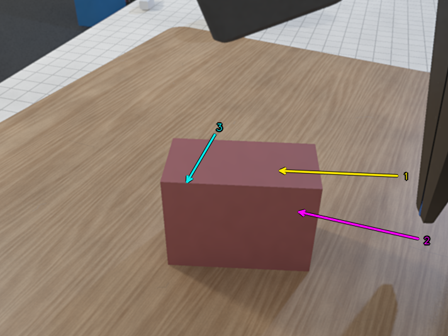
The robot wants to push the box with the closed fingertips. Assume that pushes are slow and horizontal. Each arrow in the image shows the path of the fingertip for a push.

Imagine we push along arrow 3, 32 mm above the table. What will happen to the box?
It slides, and turns counterclockwise by about 30° (seen from above).

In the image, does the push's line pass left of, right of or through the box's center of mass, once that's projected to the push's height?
Left of it

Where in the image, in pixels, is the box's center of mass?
(241, 204)

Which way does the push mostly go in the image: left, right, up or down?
down

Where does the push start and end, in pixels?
From (214, 134) to (187, 181)
